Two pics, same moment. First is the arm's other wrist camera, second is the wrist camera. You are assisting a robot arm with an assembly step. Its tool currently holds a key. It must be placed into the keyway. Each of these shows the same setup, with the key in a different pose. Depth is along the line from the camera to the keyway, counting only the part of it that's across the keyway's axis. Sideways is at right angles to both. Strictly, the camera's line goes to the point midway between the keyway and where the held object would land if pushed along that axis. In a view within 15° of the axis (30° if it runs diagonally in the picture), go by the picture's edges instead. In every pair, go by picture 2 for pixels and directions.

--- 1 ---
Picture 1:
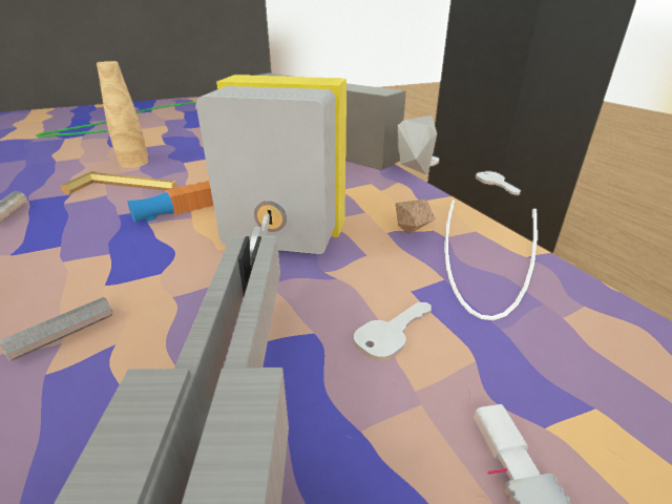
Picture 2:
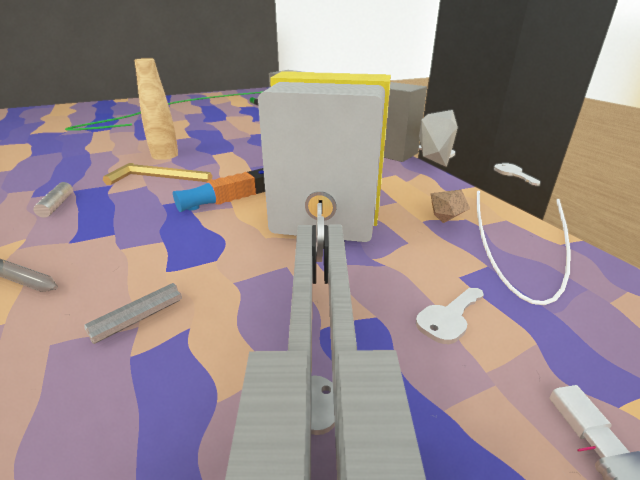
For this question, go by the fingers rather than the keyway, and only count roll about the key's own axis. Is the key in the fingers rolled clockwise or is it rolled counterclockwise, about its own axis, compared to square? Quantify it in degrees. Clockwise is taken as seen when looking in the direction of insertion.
clockwise, 2.9°

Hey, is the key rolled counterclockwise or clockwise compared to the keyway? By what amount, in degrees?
clockwise, 2.9°

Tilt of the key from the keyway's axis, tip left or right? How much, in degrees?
left, 10.5°

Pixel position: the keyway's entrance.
[320, 206]

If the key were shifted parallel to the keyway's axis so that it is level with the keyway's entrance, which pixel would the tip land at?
[320, 203]

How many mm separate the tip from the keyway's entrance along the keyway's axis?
4 mm

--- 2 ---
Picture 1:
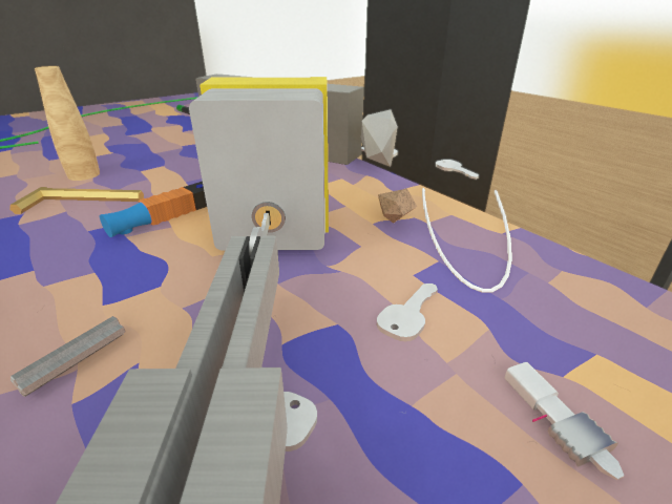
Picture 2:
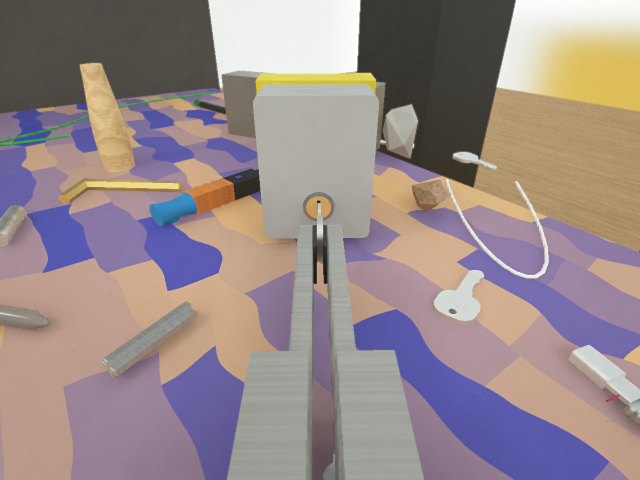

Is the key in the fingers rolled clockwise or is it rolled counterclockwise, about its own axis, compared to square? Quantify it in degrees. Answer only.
0.0°

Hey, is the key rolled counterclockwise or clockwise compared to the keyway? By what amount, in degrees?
0.0°

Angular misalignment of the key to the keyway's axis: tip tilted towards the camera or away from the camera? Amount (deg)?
0.0°

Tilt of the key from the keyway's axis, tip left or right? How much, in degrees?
0.0°

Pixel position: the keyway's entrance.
[318, 207]

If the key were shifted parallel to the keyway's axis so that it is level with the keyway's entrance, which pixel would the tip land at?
[319, 203]

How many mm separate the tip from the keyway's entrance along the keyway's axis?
4 mm

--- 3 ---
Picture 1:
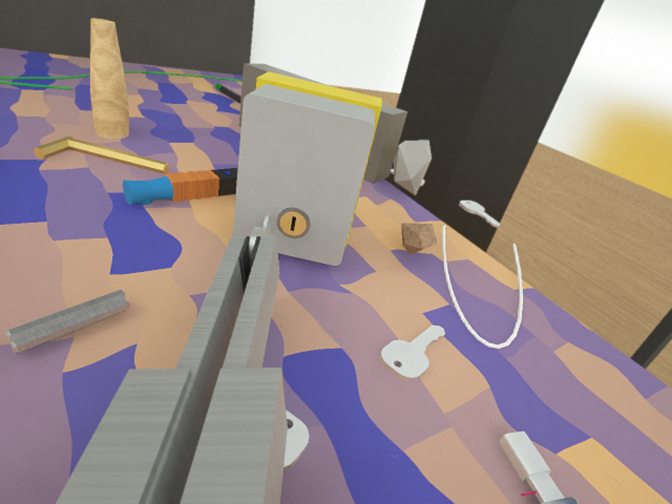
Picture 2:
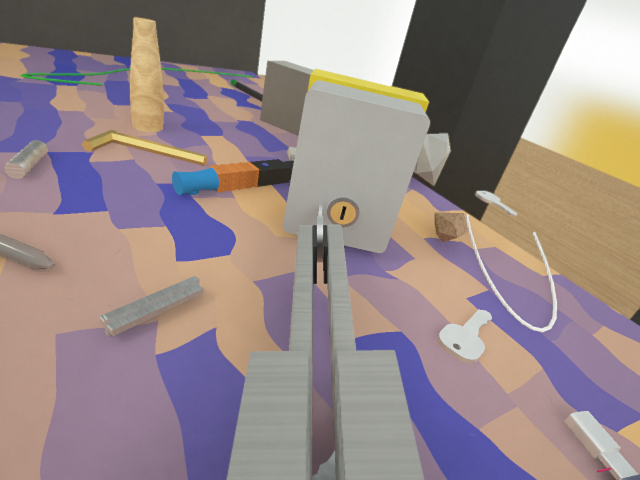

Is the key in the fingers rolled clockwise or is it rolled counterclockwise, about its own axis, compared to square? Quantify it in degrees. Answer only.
counterclockwise, 0.2°

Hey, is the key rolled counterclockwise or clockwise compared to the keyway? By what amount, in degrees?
counterclockwise, 11.8°

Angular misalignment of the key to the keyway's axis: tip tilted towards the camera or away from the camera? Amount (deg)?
away, 1.3°

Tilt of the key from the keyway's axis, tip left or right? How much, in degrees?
left, 4.8°

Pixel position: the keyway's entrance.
[343, 213]

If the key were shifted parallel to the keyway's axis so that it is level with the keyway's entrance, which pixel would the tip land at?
[320, 207]

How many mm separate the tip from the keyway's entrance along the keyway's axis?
1 mm

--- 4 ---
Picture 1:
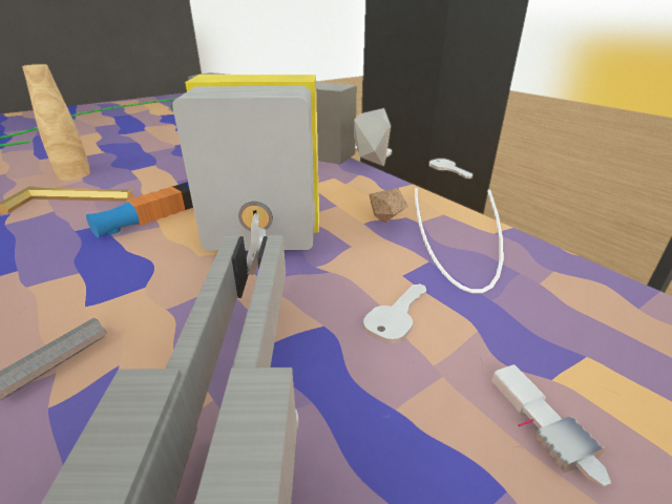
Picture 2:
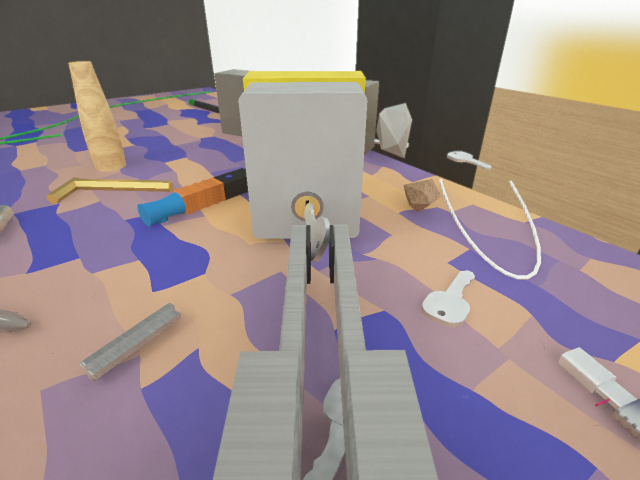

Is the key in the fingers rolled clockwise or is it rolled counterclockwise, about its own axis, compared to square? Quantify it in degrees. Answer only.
clockwise, 24.1°

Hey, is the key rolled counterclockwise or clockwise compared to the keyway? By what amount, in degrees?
clockwise, 24.1°

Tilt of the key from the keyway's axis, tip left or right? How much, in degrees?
left, 9.5°

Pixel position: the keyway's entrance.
[307, 207]

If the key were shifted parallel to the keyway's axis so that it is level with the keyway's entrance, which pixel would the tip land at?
[307, 205]

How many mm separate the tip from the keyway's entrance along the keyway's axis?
2 mm

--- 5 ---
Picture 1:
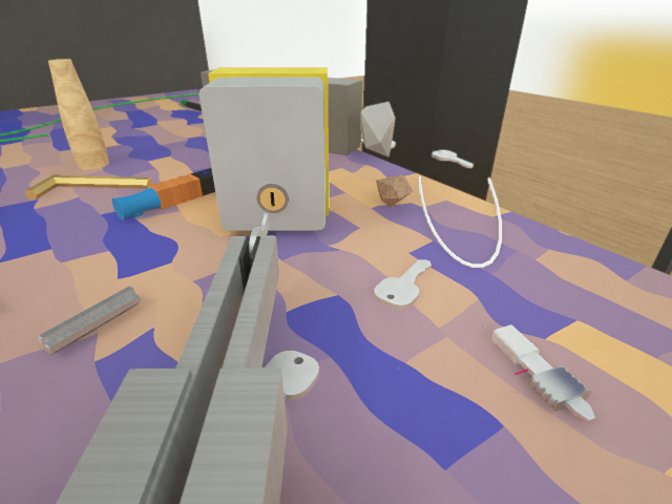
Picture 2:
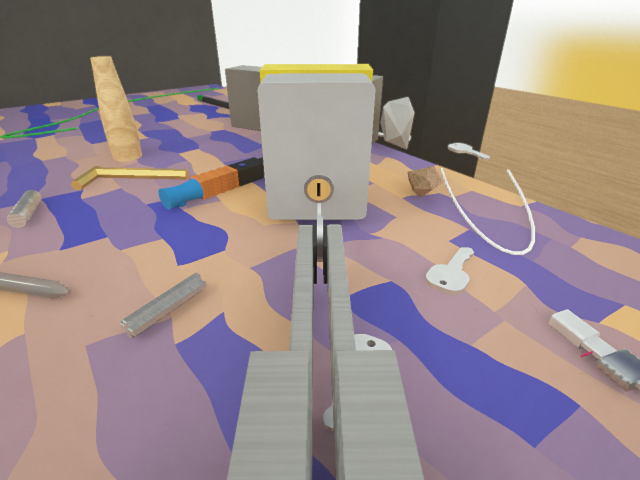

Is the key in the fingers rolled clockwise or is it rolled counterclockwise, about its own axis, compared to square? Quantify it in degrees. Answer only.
0.0°

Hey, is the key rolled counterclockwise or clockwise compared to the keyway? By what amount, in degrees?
0.0°

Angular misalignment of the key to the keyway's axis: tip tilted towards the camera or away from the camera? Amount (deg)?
0.0°

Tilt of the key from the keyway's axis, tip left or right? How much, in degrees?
0.0°

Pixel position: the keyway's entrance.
[318, 189]

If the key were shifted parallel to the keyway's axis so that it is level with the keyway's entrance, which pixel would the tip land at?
[318, 189]

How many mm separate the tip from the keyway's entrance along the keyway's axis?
23 mm

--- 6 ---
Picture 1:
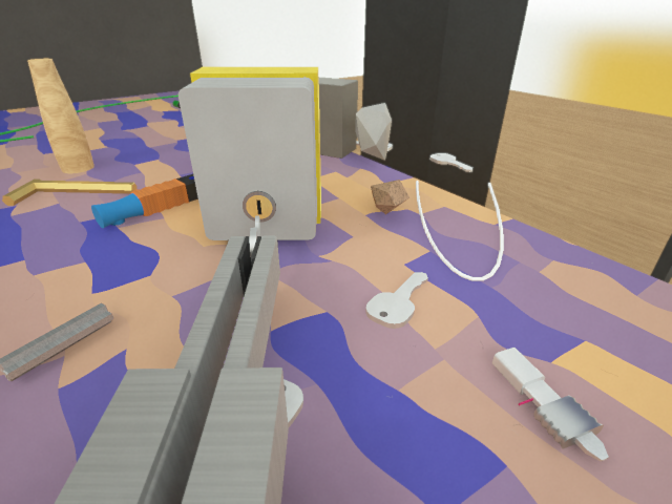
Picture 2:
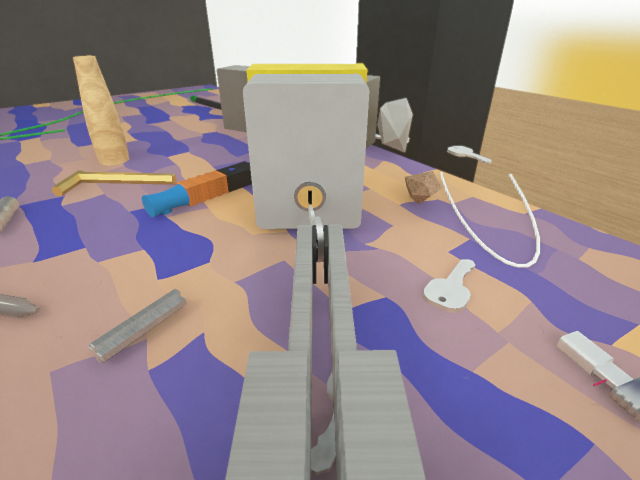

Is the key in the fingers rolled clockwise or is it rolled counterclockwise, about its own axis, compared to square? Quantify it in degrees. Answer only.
counterclockwise, 0.1°

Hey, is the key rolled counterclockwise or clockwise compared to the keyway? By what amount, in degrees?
0.0°

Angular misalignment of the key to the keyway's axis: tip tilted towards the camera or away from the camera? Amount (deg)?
away, 2.5°

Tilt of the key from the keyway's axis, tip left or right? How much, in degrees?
left, 6.9°

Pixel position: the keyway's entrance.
[310, 197]

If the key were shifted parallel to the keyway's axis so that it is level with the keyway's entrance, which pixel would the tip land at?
[310, 203]

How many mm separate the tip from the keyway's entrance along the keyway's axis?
8 mm
